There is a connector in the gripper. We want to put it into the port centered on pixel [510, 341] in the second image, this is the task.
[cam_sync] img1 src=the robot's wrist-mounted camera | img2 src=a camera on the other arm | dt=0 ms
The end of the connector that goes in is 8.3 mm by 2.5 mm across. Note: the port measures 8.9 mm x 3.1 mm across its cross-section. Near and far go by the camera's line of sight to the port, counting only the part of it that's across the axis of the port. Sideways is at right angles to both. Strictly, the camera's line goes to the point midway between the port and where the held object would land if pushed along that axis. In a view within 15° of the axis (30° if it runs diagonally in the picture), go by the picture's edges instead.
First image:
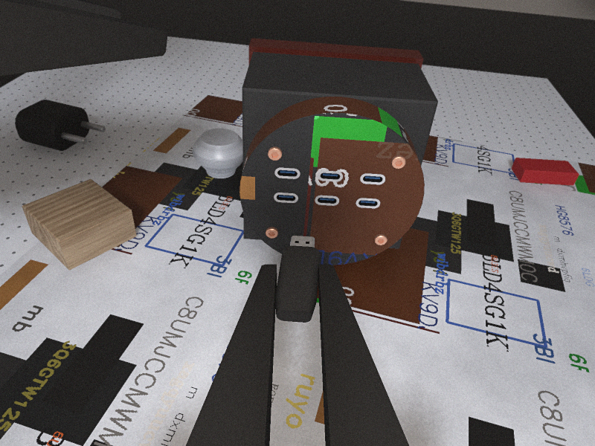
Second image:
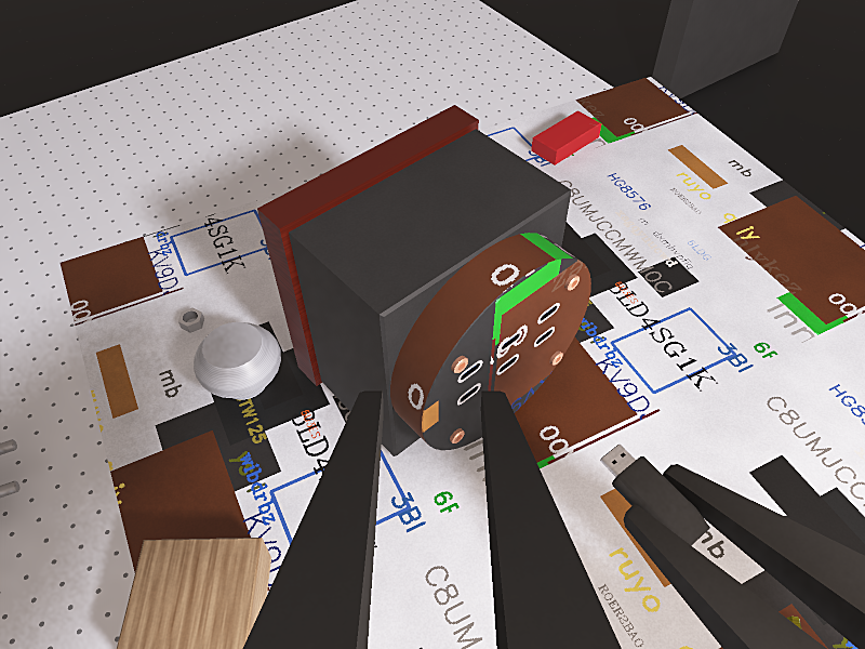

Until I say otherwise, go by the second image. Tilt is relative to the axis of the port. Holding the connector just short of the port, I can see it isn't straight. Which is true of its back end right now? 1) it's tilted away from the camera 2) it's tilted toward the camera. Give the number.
1
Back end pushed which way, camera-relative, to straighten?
Toward the camera.
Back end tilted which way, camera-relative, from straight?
Away from the camera.
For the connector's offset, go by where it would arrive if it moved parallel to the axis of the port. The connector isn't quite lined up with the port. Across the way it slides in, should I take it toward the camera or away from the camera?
away
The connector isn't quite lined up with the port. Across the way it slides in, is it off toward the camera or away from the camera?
toward
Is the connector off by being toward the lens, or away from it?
Toward the lens, 12 mm.
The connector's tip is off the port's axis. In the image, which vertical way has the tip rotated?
Up
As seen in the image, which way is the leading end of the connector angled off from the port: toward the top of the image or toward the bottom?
top
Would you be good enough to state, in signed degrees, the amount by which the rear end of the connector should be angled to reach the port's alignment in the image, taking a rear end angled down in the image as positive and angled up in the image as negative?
-5°
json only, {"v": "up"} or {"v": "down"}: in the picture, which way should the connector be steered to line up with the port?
{"v": "up"}
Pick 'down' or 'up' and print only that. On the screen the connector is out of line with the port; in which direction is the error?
down
